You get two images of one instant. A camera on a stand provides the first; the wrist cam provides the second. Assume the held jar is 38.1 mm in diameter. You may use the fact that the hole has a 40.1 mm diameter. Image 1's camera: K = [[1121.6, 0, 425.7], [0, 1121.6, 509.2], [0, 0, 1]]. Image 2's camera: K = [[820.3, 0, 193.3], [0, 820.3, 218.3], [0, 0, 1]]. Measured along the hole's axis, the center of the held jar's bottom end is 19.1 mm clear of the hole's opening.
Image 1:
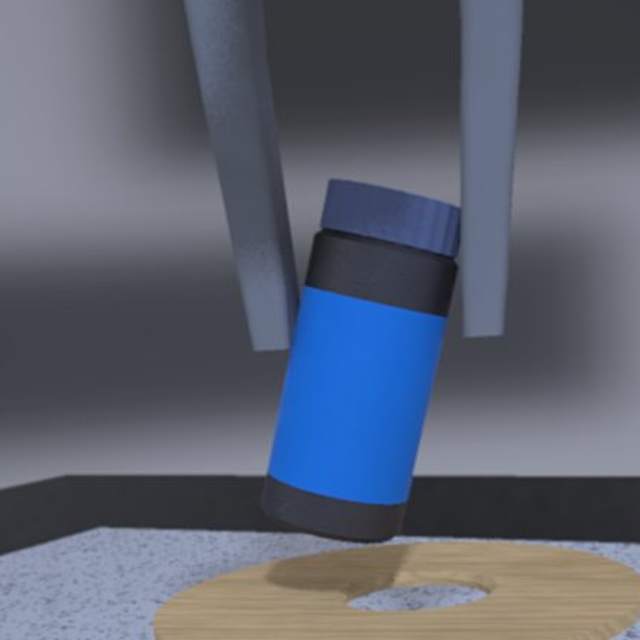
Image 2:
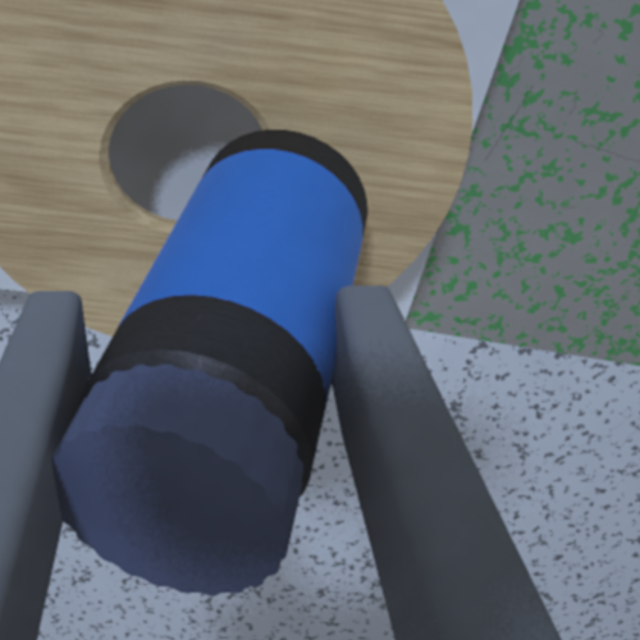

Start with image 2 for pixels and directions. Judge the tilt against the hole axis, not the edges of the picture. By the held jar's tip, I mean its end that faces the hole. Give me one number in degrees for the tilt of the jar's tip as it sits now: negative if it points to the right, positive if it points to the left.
-16°

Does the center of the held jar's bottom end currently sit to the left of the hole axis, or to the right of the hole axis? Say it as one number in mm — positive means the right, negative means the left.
22.3

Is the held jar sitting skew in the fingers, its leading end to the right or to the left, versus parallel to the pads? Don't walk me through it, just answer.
right

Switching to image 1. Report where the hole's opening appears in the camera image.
(416, 589)

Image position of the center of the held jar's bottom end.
(329, 524)

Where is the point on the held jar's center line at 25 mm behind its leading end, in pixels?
(348, 434)

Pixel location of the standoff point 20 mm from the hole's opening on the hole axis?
(411, 516)

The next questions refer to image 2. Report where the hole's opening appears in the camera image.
(187, 162)

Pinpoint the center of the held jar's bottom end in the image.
(284, 200)

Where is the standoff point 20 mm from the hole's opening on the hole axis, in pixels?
(186, 205)

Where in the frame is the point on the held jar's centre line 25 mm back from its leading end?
(260, 263)

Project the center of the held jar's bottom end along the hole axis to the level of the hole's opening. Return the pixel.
(277, 159)

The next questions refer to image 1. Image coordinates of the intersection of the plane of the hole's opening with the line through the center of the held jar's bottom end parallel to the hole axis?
(335, 593)

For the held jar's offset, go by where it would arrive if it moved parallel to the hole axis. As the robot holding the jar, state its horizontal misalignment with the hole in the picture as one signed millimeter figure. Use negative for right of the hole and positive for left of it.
+22.2 mm
